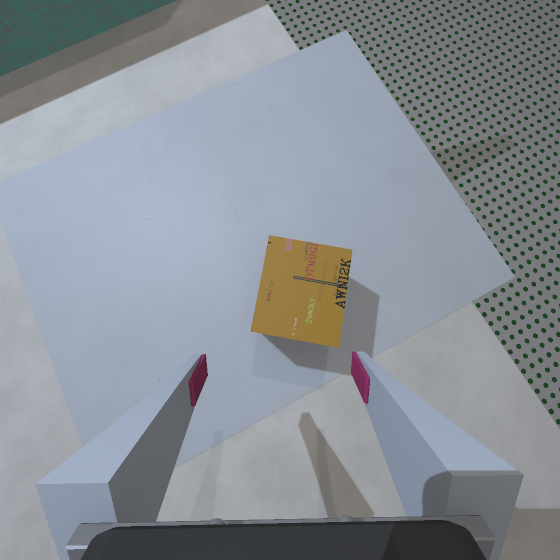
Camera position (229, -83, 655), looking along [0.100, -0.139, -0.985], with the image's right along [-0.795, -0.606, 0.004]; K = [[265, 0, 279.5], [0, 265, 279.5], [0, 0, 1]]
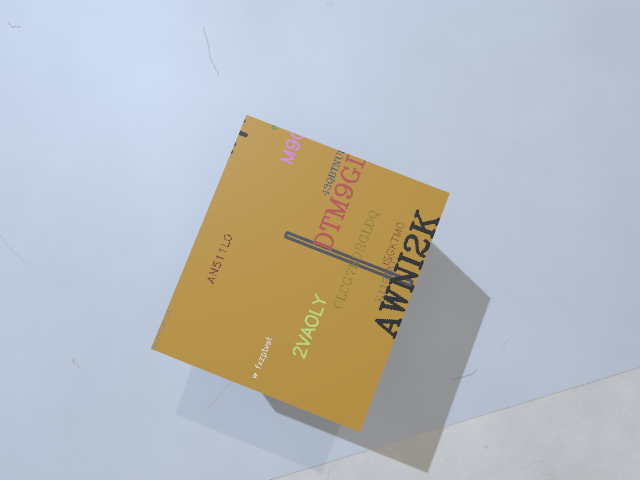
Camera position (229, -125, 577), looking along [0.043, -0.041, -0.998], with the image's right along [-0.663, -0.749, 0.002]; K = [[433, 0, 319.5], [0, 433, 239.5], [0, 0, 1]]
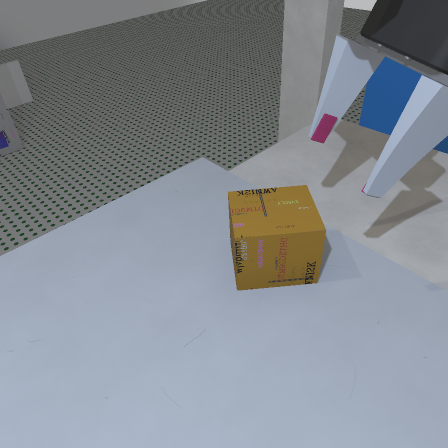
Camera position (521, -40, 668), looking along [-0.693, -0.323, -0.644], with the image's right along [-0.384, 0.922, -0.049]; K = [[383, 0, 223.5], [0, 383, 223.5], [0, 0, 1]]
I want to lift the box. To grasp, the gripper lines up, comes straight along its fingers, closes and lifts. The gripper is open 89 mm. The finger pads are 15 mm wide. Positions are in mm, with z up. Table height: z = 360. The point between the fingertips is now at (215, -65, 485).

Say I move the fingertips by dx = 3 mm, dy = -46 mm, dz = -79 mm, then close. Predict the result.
A finger hits the box on the way in.
